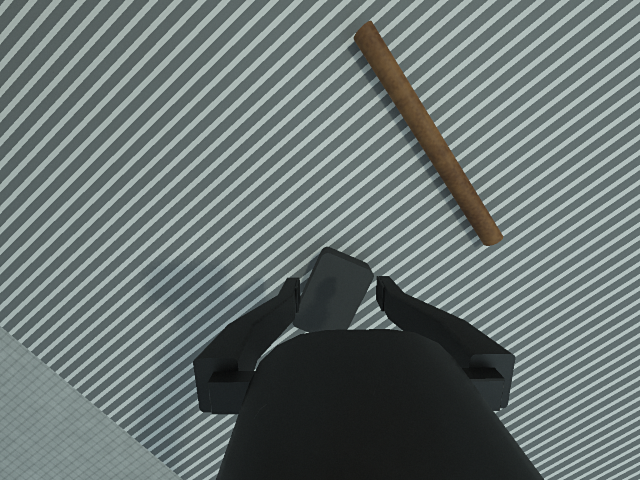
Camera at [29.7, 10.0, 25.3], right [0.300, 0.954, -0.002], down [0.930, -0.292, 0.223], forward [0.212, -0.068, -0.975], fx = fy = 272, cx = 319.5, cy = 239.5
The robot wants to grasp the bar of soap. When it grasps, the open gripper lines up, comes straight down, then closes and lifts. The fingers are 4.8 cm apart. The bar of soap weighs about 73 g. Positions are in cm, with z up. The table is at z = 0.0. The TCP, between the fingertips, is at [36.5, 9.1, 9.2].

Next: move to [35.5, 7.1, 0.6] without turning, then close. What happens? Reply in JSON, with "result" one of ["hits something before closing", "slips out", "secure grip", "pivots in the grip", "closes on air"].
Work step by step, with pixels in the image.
Open fingertips: [283, 249] and [334, 248]
Their height above the table: 0.6 cm
Way in: a finger hits the bar of soap at [336, 255].
Answer: {"result": "hits something before closing"}

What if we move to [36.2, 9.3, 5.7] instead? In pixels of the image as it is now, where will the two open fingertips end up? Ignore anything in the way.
[305, 265] and [369, 264]

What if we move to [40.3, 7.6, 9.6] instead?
[297, 348] and [370, 347]
